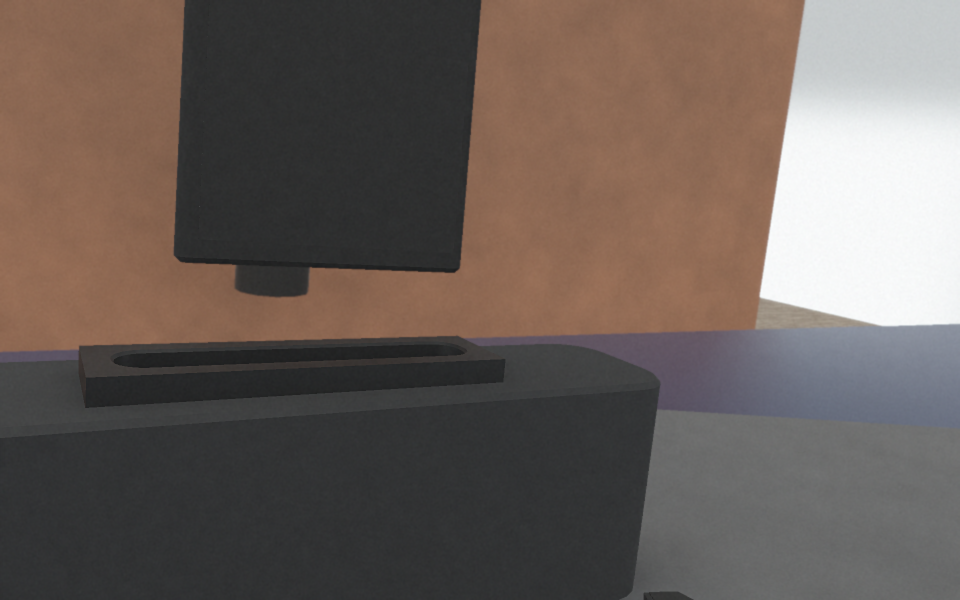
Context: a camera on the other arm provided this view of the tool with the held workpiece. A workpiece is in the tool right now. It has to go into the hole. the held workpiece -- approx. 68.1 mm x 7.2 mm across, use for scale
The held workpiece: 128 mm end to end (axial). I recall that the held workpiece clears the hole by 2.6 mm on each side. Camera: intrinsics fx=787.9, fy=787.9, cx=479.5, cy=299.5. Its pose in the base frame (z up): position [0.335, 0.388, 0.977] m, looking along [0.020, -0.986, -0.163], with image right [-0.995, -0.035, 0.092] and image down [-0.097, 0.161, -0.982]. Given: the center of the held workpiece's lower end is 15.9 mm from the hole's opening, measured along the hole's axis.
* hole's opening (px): (306, 352)
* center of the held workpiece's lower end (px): (330, 267)
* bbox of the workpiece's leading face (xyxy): [179, 260, 455, 273]
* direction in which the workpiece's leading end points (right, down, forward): [-0.08, 0.99, 0.10]
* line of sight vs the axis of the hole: 75.9°
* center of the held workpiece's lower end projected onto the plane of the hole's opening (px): (326, 335)
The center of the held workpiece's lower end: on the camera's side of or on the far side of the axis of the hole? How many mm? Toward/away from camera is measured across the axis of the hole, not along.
far side, 17.1 mm
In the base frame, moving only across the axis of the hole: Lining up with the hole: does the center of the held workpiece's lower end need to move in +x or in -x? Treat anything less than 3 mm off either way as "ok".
ok
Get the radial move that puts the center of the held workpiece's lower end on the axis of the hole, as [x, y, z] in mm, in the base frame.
[0.1, 17.6, 0.0]
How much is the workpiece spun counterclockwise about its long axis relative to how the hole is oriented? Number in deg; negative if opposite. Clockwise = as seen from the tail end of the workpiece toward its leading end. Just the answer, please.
4.3
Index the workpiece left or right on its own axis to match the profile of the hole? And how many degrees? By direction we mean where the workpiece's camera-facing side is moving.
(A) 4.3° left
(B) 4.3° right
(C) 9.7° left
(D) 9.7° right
A
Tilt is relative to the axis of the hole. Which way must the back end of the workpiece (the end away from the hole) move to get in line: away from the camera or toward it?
Toward it
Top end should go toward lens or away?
toward
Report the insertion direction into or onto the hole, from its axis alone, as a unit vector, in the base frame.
[0.00, 0.00, -1.00]
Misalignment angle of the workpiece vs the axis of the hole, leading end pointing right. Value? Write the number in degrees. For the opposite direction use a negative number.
-0.1
